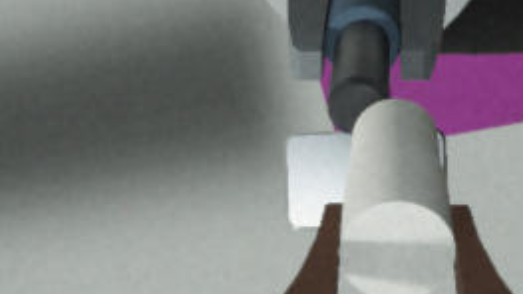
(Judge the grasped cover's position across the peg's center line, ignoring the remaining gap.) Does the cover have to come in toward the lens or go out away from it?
in
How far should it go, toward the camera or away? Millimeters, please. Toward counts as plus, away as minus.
+5.5 mm
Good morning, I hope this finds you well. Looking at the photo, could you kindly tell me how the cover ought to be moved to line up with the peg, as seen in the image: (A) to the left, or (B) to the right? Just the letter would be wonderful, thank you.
A
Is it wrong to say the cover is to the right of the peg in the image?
No
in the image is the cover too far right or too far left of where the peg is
too far right
